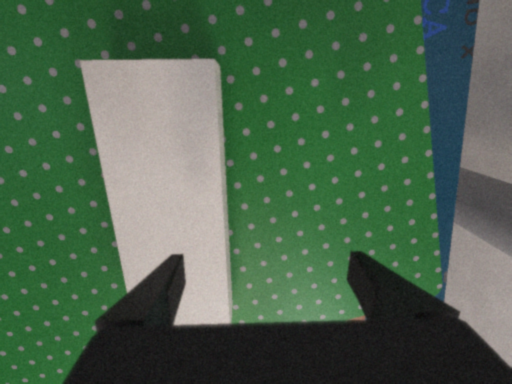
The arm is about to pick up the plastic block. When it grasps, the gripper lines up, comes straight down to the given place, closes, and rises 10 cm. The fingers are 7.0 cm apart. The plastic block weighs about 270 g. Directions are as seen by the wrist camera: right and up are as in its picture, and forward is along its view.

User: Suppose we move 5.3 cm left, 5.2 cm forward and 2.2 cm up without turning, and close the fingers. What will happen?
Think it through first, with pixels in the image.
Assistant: Open fingertips: (119, 209) and (234, 208)
Their height above the table: 1.0 cm
Way in: clear.
The fingers overlap it by 2.2 cm from their tips.
Width at the pads: 5.8 cm
Once gripped, the pads press on it head-on.
Weight: about 270 g
Center of mass: (176, 214), 0.1 cm horizontally from the middle of where it's gripped
The pads can hold that.
Answer: It's held firmly, and lifts cleanly.
